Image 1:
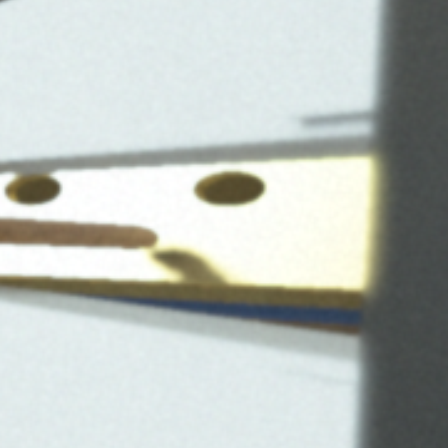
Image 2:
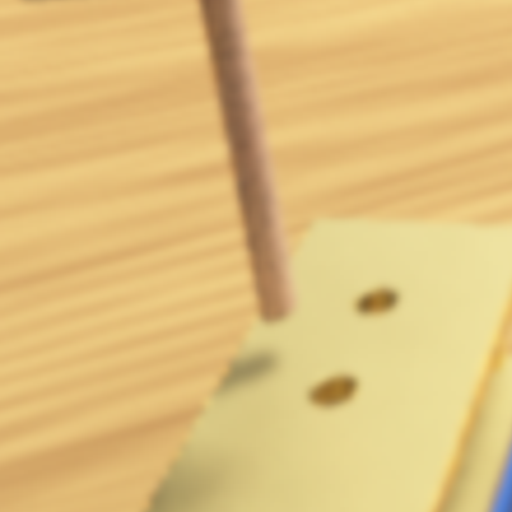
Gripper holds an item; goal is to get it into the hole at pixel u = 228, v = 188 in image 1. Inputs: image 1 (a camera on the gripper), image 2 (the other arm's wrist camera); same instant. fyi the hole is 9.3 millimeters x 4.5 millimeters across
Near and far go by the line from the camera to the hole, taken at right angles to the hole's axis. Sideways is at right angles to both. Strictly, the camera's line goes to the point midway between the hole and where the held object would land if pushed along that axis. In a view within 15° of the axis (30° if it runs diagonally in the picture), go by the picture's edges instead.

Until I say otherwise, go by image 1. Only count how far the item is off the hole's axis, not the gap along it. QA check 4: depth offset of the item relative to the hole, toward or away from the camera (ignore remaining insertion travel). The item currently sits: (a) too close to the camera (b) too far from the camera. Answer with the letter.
b

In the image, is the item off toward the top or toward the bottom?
Bottom

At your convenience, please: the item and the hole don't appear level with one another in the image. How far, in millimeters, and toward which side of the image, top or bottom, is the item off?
Toward the bottom, 10 mm

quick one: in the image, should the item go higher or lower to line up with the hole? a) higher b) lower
a

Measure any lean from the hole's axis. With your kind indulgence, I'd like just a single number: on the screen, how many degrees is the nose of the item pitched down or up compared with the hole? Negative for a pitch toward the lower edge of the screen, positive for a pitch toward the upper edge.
+8°

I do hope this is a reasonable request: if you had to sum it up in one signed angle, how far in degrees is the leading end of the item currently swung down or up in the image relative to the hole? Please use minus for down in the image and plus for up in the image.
+8°
